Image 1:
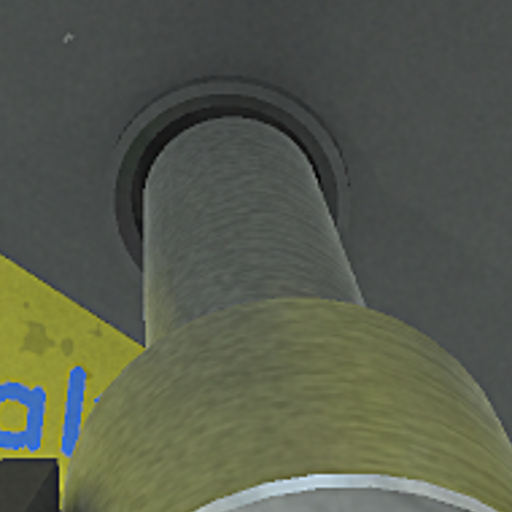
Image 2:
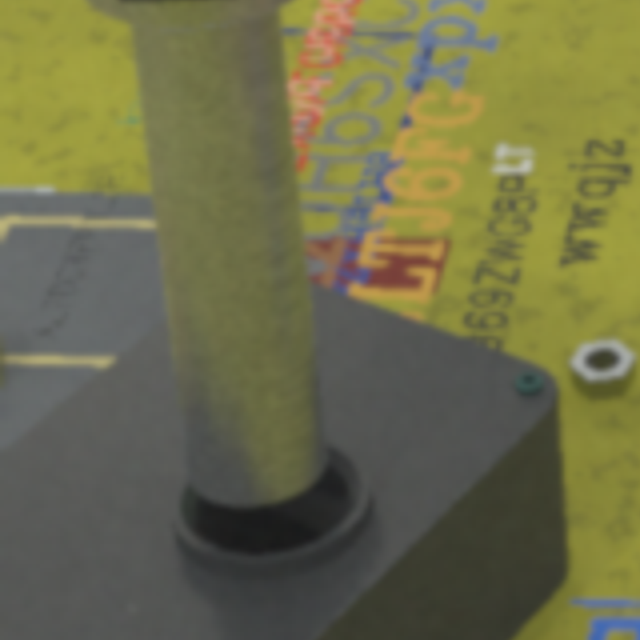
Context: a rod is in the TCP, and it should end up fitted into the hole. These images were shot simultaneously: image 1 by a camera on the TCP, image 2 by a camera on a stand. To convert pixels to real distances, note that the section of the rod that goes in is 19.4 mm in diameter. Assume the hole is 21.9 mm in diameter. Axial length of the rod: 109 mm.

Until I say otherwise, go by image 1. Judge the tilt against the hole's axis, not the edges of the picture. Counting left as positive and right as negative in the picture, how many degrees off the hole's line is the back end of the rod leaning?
-5.2°
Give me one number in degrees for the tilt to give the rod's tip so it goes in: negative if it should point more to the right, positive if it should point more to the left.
-5.2°
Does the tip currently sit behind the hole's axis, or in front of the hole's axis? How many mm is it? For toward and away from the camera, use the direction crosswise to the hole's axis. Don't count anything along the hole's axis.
1.6 mm in front
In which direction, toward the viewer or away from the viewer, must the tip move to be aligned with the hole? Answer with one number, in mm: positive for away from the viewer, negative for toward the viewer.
1.6
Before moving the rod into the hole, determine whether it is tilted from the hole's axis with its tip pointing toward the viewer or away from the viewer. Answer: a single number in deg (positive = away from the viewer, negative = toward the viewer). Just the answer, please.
1.1
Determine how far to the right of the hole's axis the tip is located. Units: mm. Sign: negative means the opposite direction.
0.6
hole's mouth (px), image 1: [226, 204]
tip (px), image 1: [231, 203]
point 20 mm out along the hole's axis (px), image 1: [217, 255]
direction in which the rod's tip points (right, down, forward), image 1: [-0.09, -0.32, 0.94]
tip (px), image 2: [257, 465]
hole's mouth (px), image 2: [271, 495]
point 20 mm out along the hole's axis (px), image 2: [258, 389]
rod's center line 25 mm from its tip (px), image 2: [241, 320]
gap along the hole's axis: 5.2 mm
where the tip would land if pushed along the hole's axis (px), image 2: [261, 492]
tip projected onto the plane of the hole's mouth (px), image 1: [233, 191]
